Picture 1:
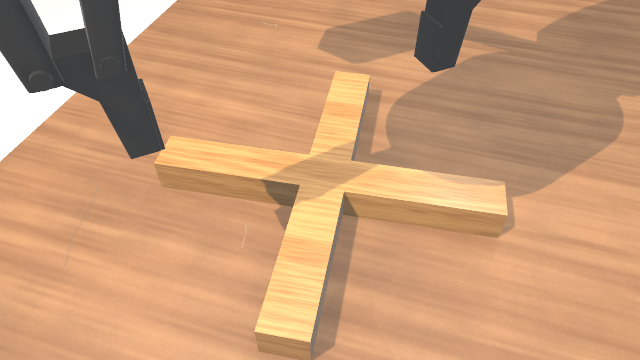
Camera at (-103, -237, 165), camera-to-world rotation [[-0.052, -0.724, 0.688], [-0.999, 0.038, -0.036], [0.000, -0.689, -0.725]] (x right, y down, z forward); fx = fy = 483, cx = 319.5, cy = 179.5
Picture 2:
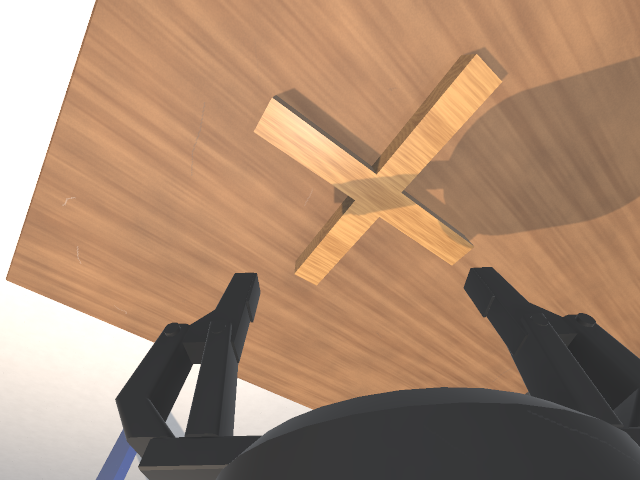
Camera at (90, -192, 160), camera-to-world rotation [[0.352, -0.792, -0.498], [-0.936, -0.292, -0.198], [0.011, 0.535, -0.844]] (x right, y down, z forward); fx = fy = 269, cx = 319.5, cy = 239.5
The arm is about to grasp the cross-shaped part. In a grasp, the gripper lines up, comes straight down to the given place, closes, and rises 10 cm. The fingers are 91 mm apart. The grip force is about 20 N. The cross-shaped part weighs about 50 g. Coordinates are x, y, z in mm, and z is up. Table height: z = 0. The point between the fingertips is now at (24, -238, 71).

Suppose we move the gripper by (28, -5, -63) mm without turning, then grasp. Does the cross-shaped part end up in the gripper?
Yes.

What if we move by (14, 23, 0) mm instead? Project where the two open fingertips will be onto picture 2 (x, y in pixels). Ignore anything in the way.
(209, 242) and (439, 236)

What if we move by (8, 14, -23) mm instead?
(243, 231) and (431, 227)

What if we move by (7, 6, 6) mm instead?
(246, 277) and (472, 272)

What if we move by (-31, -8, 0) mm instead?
(260, 331) and (441, 327)

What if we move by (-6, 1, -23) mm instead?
(262, 261) and (436, 257)

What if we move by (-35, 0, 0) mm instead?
(242, 332) and (423, 328)

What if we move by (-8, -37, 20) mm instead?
(332, 352) and (550, 347)
